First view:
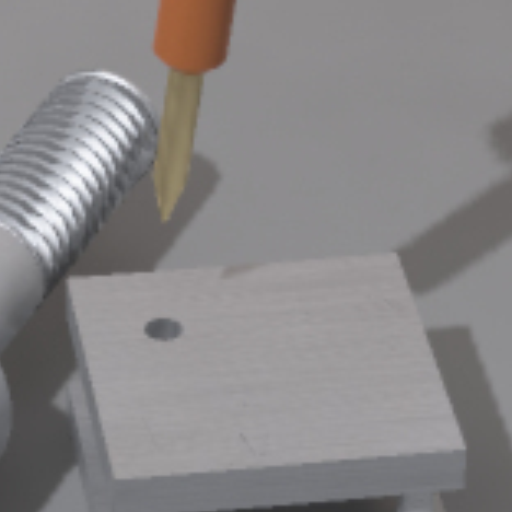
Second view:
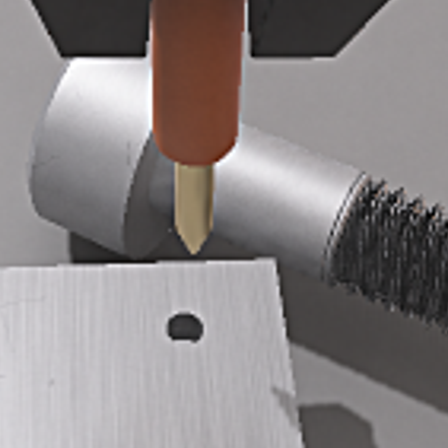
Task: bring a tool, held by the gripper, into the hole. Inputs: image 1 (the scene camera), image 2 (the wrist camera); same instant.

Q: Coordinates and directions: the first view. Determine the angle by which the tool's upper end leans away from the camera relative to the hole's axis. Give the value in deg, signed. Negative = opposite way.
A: -1
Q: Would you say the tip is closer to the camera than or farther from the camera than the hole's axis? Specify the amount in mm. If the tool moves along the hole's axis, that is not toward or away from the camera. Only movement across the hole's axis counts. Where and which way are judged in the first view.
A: 0.6 mm farther
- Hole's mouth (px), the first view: [163, 329]
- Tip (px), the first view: [163, 220]
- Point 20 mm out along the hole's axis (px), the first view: [165, 213]
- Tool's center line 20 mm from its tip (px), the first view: [181, 103]
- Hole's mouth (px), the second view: [184, 328]
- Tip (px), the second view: [193, 252]
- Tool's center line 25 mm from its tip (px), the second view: [195, 149]
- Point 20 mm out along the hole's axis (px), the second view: [189, 245]
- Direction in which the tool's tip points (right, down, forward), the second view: [0.03, 0.66, 0.75]
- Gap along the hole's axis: 18.4 mm
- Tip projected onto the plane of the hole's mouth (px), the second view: [188, 328]
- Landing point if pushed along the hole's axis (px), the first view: [162, 327]
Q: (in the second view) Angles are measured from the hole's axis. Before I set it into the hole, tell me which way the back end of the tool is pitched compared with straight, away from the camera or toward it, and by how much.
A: Toward the camera by 7°
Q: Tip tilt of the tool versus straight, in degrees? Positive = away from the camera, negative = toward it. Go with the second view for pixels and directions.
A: +7°
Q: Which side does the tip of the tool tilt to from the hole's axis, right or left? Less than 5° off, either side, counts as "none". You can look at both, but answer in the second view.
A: none
